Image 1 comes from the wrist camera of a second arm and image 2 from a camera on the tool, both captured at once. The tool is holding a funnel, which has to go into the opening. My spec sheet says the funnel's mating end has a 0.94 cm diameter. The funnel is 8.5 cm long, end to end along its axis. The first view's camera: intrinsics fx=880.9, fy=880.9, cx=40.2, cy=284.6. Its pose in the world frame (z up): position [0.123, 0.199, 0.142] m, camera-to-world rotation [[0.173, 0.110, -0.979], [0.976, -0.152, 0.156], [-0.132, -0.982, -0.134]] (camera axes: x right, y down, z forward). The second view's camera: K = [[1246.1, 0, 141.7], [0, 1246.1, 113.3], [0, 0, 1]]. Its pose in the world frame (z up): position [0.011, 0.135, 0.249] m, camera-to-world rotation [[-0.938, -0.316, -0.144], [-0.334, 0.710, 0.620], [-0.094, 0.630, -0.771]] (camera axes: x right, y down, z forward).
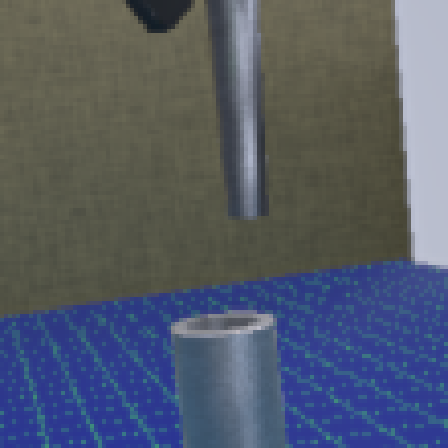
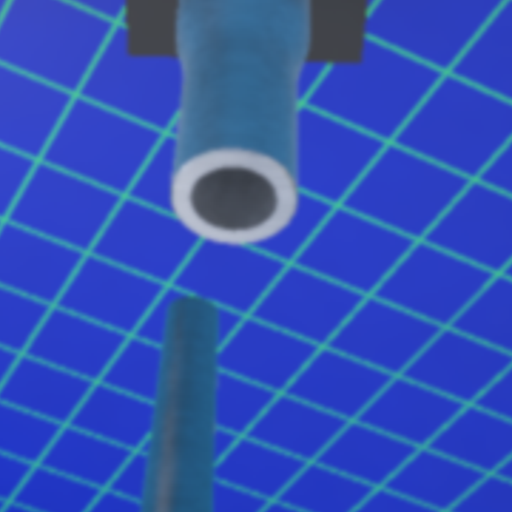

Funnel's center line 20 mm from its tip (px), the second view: x=183, y=431
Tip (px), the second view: x=192, y=313
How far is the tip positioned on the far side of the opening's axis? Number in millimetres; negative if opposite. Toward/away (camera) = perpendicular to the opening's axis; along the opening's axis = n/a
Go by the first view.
-1
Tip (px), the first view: x=247, y=216
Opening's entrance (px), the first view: x=221, y=322
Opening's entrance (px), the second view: x=233, y=199
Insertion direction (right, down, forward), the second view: [0.09, -0.63, 0.77]
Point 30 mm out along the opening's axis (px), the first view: x=204, y=163
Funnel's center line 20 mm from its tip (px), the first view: x=239, y=106
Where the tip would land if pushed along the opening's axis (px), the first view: x=258, y=319
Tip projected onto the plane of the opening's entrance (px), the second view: x=200, y=218
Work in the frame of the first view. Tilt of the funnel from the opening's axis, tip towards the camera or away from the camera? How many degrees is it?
1° towards
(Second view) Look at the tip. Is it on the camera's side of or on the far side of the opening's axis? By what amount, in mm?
5 mm to the far side
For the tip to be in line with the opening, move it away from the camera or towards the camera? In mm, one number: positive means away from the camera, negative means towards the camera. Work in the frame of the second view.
-5
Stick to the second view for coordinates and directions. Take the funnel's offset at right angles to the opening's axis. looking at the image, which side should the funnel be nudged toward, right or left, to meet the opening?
right
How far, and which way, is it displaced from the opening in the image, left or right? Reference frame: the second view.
5 mm left
